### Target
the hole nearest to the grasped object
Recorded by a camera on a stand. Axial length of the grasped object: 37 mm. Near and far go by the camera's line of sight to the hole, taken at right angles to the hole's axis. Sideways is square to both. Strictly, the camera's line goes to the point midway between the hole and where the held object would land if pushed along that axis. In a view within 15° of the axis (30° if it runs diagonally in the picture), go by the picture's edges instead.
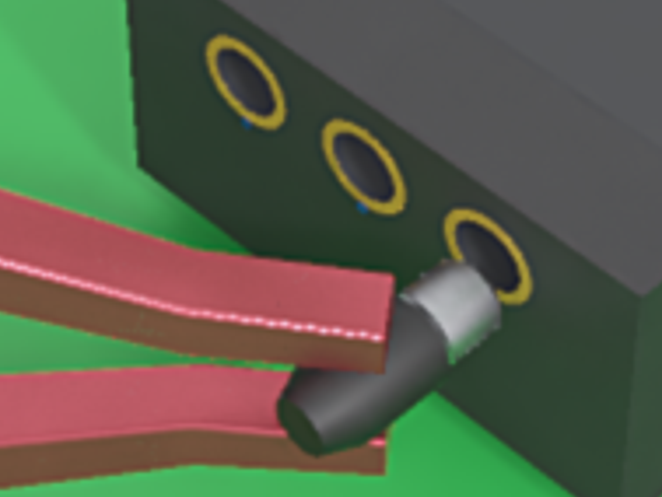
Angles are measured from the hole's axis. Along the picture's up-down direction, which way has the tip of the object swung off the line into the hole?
Downward
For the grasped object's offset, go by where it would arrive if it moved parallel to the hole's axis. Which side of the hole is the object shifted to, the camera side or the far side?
The far side, 3.0 mm.
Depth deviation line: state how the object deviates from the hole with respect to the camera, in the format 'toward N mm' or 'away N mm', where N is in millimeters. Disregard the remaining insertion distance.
away 3.0 mm
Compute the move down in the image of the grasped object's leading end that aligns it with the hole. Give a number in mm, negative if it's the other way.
-2.6
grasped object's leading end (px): (478, 287)
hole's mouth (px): (487, 256)
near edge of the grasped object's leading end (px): (489, 278)
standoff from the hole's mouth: 3.0 mm
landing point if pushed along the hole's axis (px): (491, 276)
